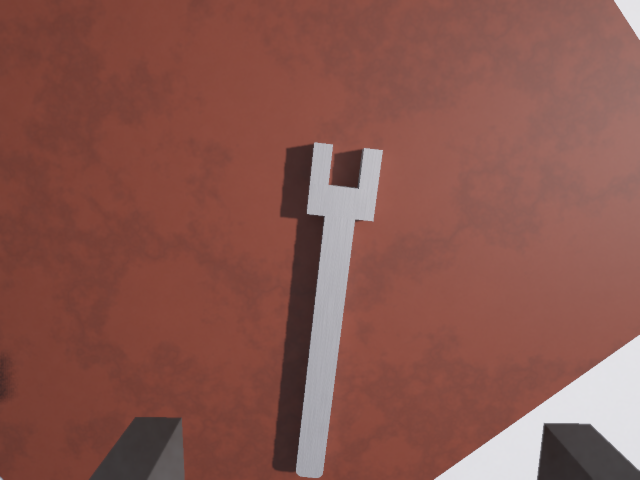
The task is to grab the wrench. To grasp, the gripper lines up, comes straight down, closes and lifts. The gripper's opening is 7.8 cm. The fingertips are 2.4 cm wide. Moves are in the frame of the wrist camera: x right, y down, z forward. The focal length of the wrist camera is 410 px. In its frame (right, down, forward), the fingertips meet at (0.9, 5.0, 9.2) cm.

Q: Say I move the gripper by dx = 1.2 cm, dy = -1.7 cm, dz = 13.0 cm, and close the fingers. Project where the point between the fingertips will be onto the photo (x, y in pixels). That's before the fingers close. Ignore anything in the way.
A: (358, 301)

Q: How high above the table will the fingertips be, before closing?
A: 0.2 cm

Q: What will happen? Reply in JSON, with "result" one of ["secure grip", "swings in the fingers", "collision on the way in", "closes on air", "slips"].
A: {"result": "secure grip"}

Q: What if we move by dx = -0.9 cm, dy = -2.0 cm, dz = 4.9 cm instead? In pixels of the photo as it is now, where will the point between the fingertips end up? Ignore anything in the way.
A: (319, 327)

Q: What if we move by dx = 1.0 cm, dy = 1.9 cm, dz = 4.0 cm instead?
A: (378, 455)

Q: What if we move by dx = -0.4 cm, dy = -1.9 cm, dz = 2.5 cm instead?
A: (337, 348)
